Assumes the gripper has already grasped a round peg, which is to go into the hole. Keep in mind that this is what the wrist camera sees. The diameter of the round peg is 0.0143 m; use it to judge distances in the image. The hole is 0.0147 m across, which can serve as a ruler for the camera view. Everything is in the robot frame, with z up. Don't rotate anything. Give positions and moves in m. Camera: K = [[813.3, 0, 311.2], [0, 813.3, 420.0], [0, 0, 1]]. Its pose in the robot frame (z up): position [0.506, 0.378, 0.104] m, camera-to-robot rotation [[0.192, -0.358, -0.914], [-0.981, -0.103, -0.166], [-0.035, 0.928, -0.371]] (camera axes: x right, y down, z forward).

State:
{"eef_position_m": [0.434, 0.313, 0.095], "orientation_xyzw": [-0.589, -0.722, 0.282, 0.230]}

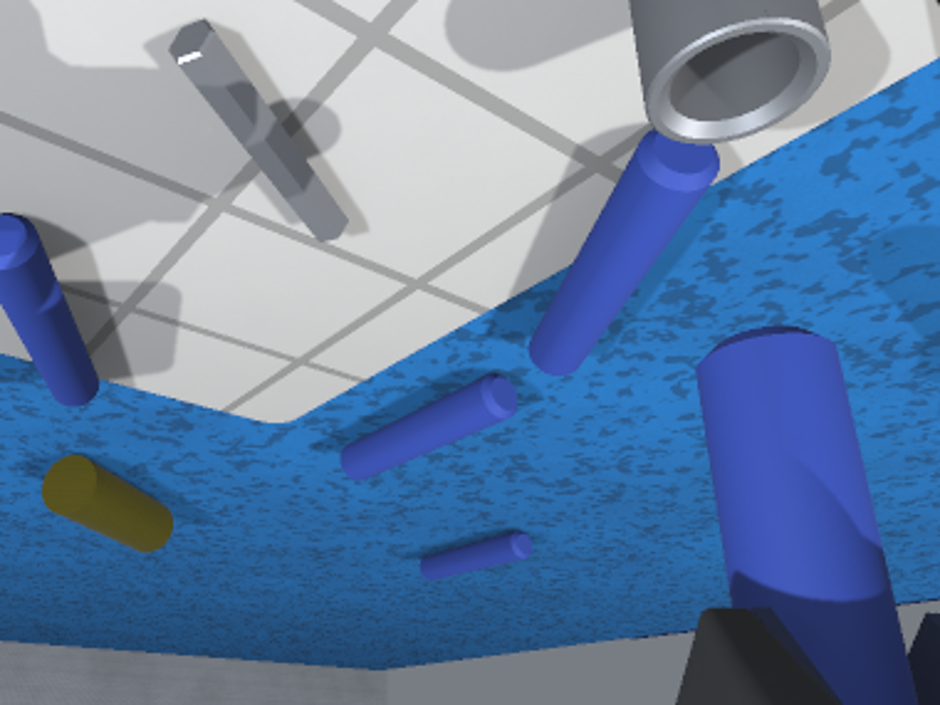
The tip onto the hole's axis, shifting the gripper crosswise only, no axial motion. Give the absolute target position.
[0.439, 0.314, 0.095]

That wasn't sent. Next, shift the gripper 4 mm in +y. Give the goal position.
[0.434, 0.317, 0.095]
